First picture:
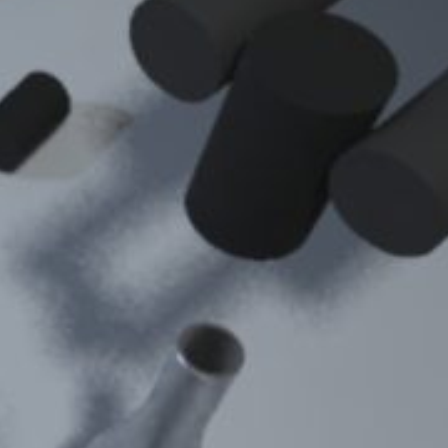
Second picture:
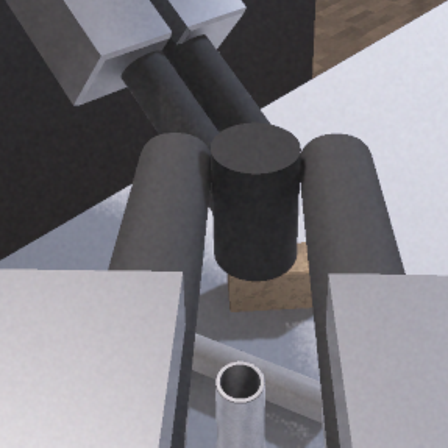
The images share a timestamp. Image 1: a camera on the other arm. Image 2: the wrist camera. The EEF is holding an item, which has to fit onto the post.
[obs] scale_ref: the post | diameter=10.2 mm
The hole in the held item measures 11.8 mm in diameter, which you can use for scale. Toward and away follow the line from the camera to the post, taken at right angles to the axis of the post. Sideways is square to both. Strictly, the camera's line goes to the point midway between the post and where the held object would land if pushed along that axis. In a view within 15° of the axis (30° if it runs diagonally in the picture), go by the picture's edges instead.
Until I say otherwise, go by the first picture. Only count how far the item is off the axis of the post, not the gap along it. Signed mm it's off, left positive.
4.2 mm

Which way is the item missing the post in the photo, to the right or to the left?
It's missing it to the left.

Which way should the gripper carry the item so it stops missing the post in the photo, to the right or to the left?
It should carry it to the right.

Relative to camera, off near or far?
Near

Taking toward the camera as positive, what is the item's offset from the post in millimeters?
2.7 mm
